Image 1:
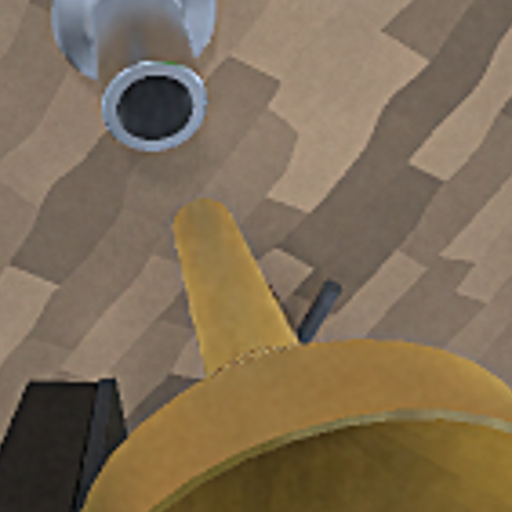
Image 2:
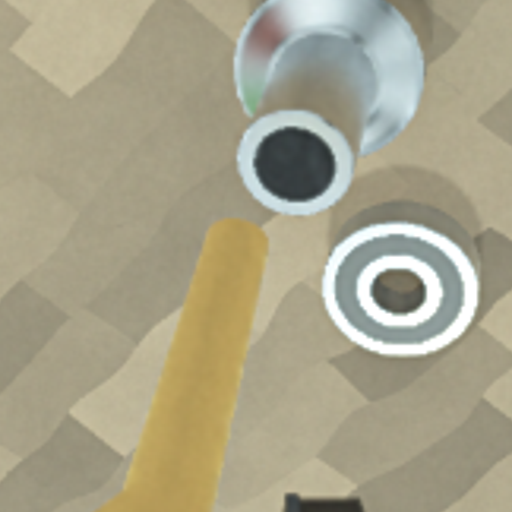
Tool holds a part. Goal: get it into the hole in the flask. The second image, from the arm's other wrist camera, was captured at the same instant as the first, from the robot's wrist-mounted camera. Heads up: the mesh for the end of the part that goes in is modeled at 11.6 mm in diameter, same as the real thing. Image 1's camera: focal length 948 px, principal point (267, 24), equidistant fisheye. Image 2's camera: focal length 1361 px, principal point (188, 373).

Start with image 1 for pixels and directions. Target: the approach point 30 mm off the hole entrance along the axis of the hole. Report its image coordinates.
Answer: (179, 211)
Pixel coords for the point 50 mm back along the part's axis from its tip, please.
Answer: (270, 408)
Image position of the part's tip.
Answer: (203, 226)
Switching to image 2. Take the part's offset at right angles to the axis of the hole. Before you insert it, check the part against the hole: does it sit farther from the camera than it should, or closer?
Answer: Closer
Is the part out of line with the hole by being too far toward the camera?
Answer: Yes
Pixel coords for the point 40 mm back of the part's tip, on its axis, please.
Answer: (177, 464)
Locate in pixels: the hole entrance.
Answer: (294, 165)
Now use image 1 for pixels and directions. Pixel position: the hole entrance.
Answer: (155, 108)
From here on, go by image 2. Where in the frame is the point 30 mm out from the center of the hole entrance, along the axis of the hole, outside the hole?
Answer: (261, 257)
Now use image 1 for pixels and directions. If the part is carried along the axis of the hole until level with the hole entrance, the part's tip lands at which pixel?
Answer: (174, 119)
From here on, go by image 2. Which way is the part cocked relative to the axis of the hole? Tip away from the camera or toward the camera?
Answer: Toward
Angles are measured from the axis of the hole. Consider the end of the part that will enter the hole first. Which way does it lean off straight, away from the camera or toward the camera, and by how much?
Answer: Toward the camera, 15.2°
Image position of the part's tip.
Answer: (238, 241)
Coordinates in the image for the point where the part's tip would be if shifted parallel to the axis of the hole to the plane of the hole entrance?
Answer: (275, 147)
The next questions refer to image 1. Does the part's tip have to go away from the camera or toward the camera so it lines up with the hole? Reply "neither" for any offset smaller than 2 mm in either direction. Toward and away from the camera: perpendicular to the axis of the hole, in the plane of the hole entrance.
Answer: Toward
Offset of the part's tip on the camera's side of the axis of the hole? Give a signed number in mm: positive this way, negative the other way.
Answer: -3.2
